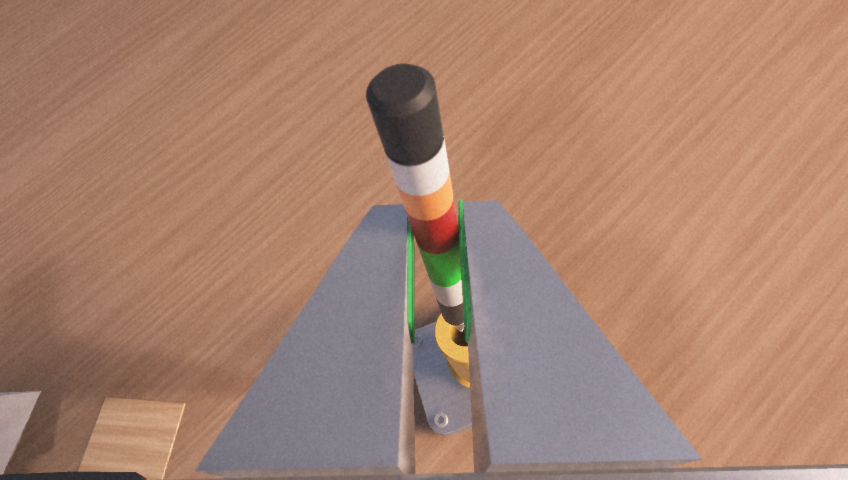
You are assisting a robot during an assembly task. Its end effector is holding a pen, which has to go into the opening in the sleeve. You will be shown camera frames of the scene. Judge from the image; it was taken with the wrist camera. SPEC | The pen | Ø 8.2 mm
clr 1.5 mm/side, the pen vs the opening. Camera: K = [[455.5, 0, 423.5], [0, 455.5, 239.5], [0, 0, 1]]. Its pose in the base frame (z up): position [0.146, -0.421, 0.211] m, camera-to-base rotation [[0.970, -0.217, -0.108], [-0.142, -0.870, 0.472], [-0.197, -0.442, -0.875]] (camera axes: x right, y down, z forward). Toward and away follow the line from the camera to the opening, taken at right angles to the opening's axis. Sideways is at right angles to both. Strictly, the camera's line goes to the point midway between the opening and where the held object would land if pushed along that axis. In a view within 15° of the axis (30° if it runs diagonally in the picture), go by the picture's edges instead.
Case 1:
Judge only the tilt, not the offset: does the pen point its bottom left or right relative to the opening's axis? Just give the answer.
Left

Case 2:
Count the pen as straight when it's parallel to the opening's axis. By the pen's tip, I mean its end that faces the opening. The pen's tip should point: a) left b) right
b

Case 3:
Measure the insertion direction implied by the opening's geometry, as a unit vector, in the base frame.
[0.00, 0.00, -1.00]

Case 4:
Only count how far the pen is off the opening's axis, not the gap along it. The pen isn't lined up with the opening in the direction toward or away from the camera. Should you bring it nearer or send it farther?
Farther

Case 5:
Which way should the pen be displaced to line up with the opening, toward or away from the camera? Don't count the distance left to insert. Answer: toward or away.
away

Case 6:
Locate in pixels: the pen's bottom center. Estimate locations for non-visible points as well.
(461, 330)

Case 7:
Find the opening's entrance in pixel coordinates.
(465, 330)

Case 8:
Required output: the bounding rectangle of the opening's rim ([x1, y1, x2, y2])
[448, 314, 481, 346]

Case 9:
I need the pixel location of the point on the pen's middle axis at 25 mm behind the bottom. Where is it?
(454, 304)

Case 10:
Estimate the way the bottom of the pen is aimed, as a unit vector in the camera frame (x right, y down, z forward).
[0.14, 0.45, 0.88]

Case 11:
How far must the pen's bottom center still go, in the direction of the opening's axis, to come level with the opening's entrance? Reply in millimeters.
11.3 mm

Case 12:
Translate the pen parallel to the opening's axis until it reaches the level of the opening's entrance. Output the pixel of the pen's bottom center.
(465, 339)

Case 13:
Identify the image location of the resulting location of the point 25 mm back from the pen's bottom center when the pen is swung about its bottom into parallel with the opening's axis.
(449, 305)
